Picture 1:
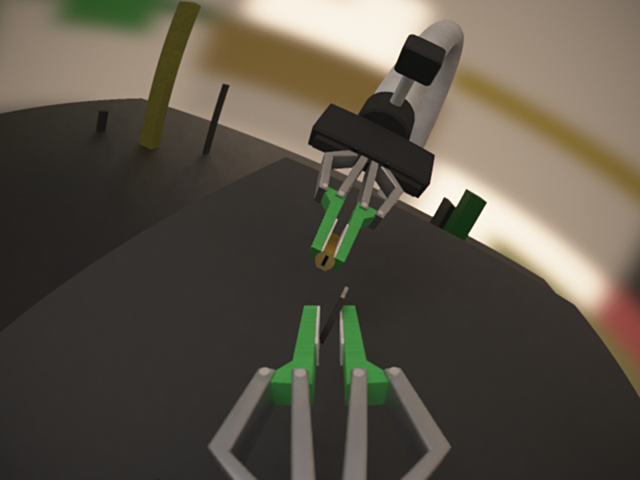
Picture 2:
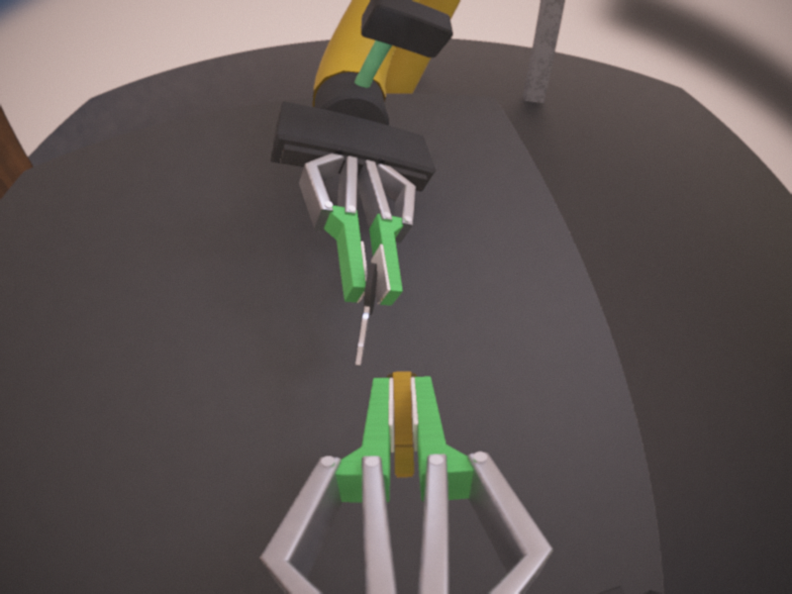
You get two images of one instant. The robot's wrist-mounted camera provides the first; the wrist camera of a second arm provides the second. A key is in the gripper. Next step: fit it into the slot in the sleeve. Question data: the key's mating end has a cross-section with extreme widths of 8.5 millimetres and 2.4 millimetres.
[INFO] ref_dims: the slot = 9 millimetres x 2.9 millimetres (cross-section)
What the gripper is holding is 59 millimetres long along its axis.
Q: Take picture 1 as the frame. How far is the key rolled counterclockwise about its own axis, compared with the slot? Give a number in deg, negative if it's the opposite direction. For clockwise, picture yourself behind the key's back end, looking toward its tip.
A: 2
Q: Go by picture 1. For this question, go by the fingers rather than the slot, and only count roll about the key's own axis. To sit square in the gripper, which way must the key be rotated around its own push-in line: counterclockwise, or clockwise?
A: It must be rotated counterclockwise, by 24 degrees.
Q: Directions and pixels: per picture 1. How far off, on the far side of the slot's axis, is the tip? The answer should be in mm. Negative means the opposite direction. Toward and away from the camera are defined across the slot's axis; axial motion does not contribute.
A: 13.6
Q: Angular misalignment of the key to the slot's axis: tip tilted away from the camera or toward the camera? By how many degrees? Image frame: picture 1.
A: 2 degrees away
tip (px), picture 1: (346, 288)
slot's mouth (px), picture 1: (324, 260)
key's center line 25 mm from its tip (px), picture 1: (339, 304)
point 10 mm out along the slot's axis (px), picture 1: (323, 266)
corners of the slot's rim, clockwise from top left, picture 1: (325, 254), (329, 256), (324, 266), (320, 265)
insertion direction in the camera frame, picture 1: [0.14, -0.31, 0.94]
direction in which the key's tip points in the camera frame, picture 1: [0.26, -0.25, 0.93]
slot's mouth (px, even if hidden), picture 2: (401, 376)
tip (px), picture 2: (358, 365)
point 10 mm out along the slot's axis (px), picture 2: (401, 356)
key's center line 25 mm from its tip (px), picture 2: (365, 322)
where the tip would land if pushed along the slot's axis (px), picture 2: (357, 382)
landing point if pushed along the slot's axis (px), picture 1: (347, 283)
